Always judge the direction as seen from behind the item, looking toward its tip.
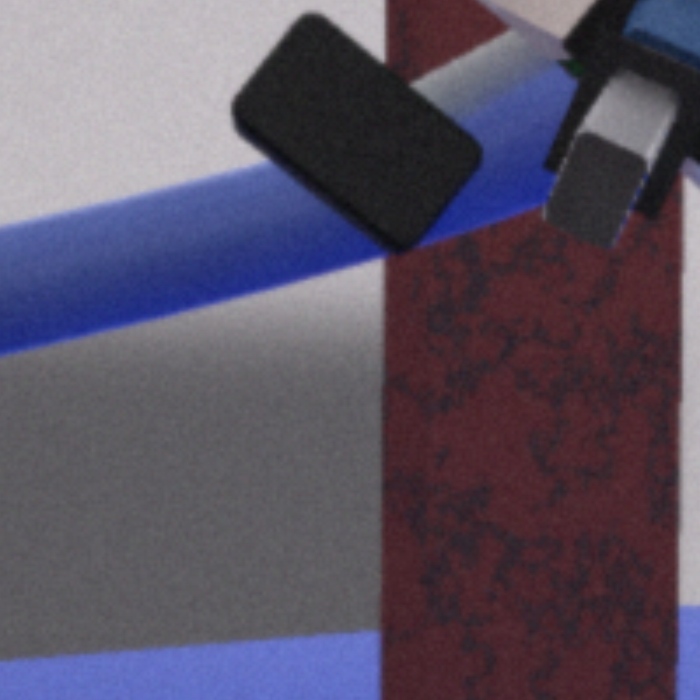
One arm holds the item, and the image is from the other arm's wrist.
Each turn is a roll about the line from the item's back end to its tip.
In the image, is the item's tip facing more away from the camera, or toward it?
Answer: toward

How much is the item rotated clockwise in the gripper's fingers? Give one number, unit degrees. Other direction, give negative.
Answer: 17
